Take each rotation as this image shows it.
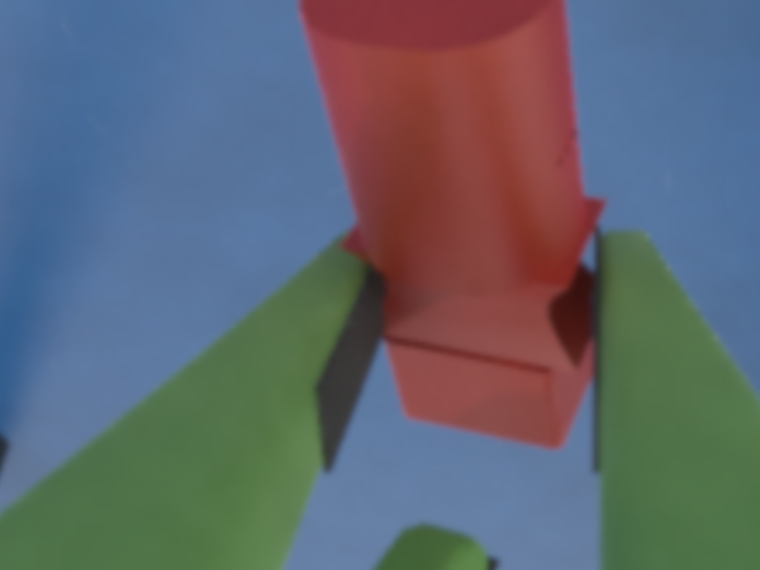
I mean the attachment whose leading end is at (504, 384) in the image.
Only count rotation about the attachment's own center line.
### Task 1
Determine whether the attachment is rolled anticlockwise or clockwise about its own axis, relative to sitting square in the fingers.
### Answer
Clockwise
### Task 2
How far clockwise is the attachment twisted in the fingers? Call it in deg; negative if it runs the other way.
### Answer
17.3
